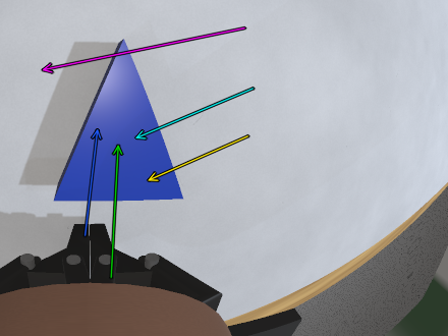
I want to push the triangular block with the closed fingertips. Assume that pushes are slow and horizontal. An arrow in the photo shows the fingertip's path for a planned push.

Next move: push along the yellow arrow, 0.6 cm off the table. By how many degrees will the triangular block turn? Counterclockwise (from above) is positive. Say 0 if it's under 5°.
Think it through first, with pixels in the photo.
The push goes from (248, 136) to (149, 179).
In the photo, it goes mostly left.
The center of mass is at (119, 144).
The push's line passes below the center of mass.
Pushing left, below the center of mass, turns it clockwise.
Answer: -30
